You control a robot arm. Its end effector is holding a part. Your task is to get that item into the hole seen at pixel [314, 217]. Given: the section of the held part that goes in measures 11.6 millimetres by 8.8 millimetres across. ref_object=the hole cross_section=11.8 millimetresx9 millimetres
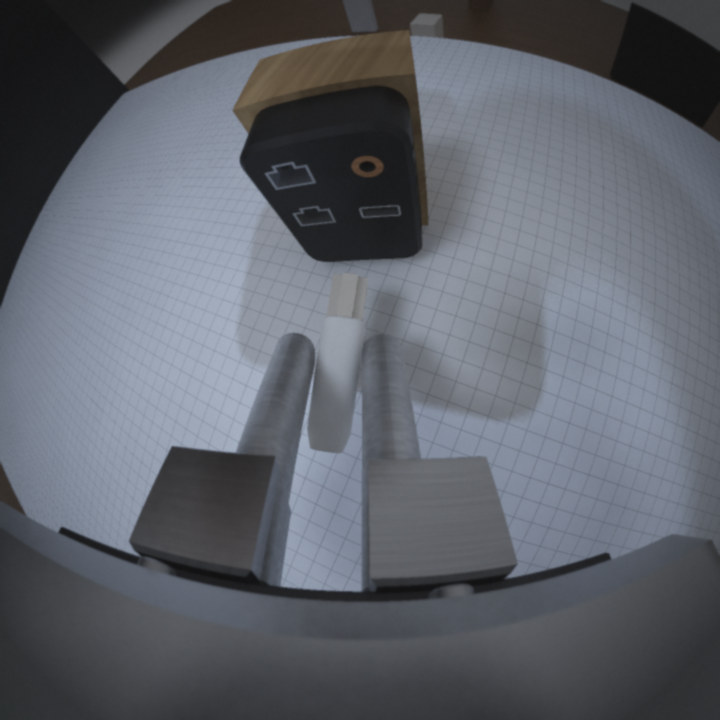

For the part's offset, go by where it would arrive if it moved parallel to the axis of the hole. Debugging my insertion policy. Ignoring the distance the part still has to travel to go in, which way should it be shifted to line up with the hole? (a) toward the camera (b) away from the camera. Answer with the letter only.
a
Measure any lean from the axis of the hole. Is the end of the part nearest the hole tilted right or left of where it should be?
right
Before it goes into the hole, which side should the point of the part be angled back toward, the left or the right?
It should be angled back toward the left.
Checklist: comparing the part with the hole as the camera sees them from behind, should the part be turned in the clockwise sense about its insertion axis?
No
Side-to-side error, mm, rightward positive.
14.6 mm
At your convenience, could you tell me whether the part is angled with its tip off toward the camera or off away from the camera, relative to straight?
Toward
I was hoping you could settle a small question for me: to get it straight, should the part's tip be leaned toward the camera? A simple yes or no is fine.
No
